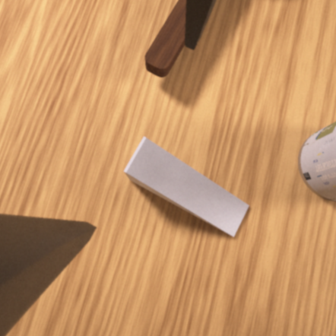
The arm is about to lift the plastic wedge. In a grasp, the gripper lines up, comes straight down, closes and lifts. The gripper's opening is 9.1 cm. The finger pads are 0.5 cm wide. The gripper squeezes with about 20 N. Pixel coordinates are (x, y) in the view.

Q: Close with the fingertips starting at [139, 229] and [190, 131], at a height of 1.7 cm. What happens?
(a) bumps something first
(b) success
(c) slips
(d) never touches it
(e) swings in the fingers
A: b
